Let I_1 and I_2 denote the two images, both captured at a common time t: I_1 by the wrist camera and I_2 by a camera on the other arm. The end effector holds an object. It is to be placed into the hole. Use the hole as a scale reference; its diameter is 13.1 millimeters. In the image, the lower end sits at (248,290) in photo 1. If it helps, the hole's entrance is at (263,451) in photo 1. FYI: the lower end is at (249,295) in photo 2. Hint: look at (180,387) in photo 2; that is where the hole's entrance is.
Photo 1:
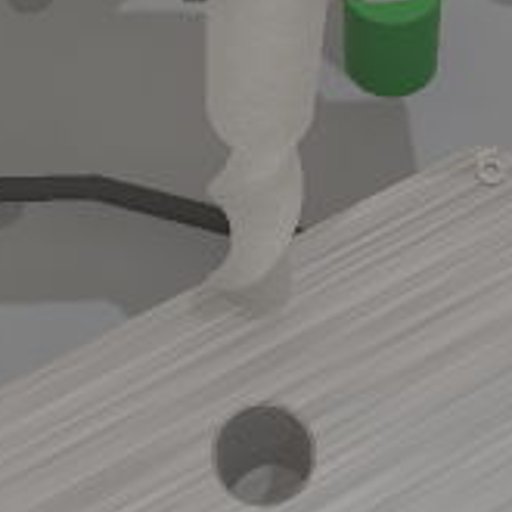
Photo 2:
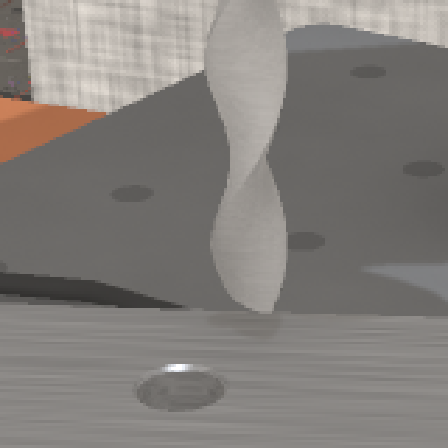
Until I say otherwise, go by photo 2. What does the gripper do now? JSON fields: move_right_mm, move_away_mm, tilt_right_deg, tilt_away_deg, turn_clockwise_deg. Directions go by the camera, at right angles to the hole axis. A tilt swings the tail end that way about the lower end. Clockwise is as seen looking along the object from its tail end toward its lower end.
{"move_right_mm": -11.2, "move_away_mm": -16.7, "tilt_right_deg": -1, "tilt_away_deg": 7, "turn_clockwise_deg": 0}
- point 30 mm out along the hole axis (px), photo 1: (249,358)
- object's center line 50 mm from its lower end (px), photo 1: (259,122)
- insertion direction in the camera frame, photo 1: [0.10, 0.66, 0.74]
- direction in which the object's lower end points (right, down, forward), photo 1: [0.02, 0.60, 0.80]
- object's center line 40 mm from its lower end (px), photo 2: (245,51)
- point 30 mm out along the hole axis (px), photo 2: (167,198)
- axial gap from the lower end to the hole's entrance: 6.4 mm
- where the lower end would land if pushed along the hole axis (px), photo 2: (251,332)
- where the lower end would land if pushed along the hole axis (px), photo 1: (251,310)

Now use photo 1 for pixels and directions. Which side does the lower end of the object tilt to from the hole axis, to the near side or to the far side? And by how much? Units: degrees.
far side, 5°
